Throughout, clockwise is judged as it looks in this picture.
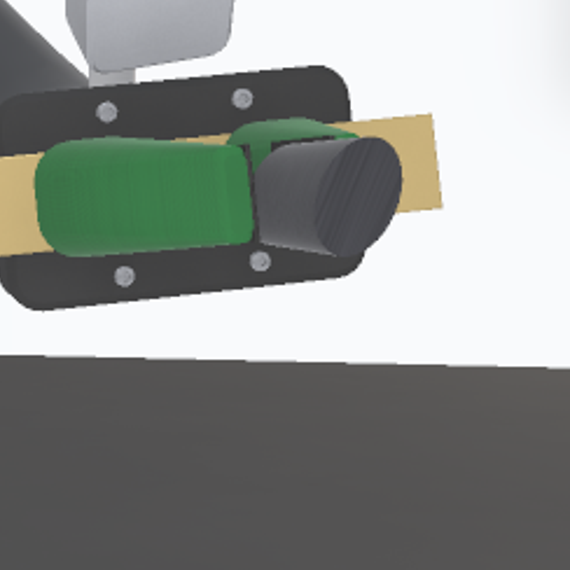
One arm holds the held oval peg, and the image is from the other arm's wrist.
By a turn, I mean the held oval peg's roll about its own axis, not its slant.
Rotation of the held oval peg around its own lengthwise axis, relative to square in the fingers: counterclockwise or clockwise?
clockwise
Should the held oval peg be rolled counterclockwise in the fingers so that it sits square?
yes
